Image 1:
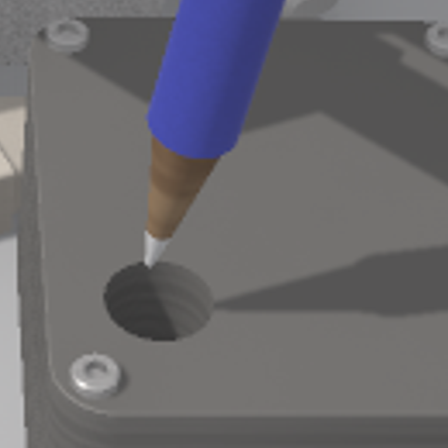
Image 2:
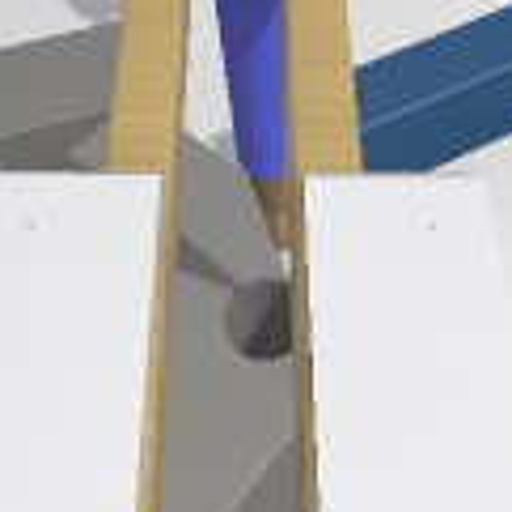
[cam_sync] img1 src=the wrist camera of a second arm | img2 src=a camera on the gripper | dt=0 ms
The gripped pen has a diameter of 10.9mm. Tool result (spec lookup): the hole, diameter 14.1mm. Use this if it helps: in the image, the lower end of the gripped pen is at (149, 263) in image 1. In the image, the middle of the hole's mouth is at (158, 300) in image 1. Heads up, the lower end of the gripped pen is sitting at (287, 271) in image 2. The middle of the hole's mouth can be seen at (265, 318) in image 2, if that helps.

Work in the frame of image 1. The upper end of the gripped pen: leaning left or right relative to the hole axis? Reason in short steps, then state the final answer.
Leading end at (149, 263)
30 mm back along its center line: (204, 88)
If it were straight, that would be at (172, 78)
The difference has a component of 33.3 px right
At about 8.83 px/mm, that's 33.3 / 8.83 = 3.8 mm
Its upper end leans asin(3.8 / 30) = 7° that way, so its leading end points left
Answer: right
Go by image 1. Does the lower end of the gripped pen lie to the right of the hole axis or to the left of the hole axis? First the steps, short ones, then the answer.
Leading end at (149, 263), hole at (158, 300)
Gap along the axis ≈ 10.2 mm
Pushed straight in, it lands at (142, 319)
Its miss has a component of 13.6 px left
Scale that way ≈ 7.89 px/mm
Offset = 13.6 / 7.89 = 1.7 mm
Answer: left
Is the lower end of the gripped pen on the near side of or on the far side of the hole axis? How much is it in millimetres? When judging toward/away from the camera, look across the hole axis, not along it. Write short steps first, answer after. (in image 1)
Image 1: leading end at (149, 263), hole at (158, 300)
Image 2: leading end at (287, 271), hole at (265, 318)
Let g be the gap along the axis, d the offset away from image 1's camera, and s the offset to the right in image 1
s ≈ -1.7 mm
In image 1 it looks 4.4 mm out along the axis: 0.69 g + 0.72 d = 4.4
In image 2 it looks 6.2 mm out along the axis: 0.56 g - 0.48 d + 0.68 s = 6.2
Solving: g = 10.1 mm, d = -3.6 mm
Answer: near side, 3.6 mm
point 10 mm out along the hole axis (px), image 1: (166, 245)
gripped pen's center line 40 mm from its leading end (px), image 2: (260, 68)
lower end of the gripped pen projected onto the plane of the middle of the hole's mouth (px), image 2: (289, 312)
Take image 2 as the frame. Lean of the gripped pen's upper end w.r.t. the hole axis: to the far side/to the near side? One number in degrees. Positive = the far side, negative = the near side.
7
